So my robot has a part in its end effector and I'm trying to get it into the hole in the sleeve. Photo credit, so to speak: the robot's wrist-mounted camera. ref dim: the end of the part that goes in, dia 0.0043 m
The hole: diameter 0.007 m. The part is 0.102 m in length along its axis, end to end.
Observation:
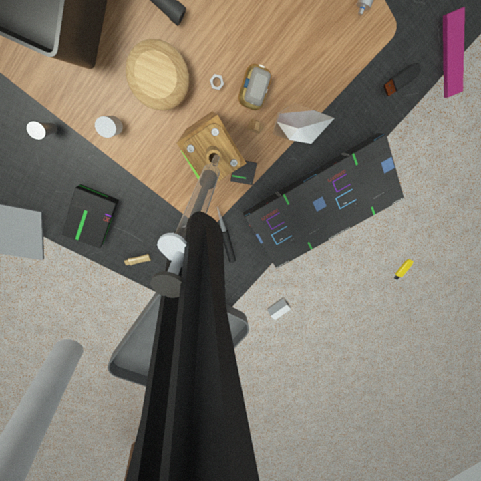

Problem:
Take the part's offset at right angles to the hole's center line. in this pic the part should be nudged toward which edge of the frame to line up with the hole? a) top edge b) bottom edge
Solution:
b
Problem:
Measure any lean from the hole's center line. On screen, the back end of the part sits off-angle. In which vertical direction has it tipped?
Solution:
Down
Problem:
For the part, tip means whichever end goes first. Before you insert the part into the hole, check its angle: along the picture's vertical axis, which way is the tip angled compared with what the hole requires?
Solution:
Up
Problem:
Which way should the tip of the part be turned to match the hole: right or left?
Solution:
Left
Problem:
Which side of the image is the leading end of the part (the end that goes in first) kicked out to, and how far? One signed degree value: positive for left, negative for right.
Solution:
-12.2°
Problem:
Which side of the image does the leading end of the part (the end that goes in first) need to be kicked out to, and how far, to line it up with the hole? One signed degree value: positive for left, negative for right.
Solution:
12.2°
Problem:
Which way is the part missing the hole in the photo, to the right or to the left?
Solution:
It's missing it to the right.
